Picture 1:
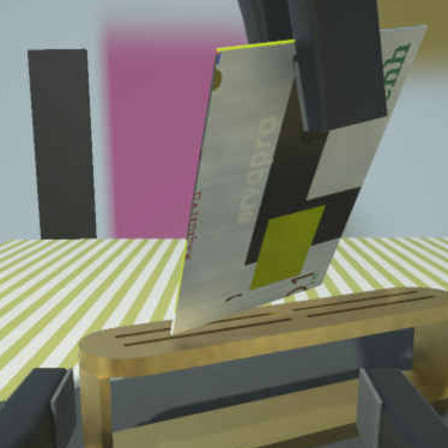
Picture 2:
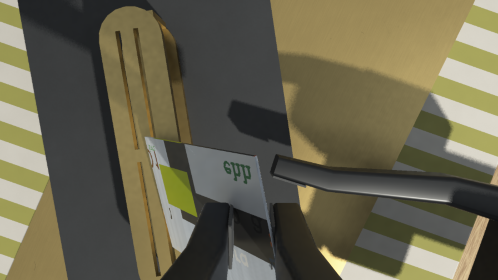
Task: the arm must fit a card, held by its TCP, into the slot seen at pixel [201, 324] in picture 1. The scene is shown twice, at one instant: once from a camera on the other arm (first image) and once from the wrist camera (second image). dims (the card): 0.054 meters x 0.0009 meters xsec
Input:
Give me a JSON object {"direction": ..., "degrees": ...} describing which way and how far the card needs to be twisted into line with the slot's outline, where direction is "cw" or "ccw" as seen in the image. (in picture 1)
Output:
{"direction": "cw", "degrees": 5}
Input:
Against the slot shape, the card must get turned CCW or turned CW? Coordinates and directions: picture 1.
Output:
CW
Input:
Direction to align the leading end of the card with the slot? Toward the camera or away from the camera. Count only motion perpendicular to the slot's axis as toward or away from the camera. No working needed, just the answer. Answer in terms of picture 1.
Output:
away
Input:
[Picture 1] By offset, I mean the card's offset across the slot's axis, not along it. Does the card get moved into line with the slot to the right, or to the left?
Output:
left
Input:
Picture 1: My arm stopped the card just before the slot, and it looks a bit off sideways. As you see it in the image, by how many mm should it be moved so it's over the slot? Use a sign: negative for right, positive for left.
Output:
+15.1 mm
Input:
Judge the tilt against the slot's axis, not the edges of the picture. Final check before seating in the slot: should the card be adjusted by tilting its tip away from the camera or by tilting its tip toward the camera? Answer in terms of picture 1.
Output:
It should be adjusted by tilting its tip 34° toward the camera.
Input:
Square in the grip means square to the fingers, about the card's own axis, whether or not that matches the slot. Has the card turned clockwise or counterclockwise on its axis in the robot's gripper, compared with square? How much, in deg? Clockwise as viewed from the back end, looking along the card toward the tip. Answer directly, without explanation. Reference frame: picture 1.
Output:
counterclockwise, 14°
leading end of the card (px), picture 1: (250, 308)
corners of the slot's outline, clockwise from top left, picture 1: (114, 336), (275, 311), (279, 313), (116, 338)
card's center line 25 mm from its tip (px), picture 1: (267, 249)
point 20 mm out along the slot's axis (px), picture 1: (200, 260)
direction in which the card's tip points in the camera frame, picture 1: [-0.15, 0.68, 0.71]
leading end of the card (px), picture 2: (159, 193)
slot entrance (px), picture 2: (149, 219)
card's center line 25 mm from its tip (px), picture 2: (183, 203)
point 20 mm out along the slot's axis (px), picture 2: (137, 231)
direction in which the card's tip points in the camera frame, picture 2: [-0.56, -0.07, 0.83]
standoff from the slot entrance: 0.55 cm
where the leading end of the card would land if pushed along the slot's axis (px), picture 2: (162, 190)
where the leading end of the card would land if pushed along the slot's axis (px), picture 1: (250, 325)
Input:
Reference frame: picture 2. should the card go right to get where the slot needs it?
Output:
no
